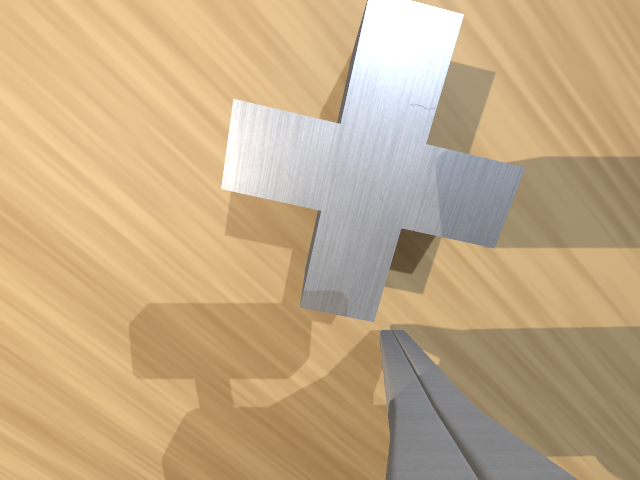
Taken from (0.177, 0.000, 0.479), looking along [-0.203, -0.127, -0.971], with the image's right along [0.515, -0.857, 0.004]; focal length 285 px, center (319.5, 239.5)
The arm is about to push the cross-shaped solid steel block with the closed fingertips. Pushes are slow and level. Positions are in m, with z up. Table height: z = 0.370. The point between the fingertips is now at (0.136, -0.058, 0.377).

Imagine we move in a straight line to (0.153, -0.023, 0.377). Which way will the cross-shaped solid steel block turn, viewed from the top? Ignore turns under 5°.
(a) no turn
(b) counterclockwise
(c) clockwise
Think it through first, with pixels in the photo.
The push goes from (391, 334) to (339, 257).
In the photo, it goes mostly up.
The center of mass is at (362, 176).
The push's line passes left of the center of mass.
Pushing up, left of the center of mass, turns it clockwise.
Answer: c
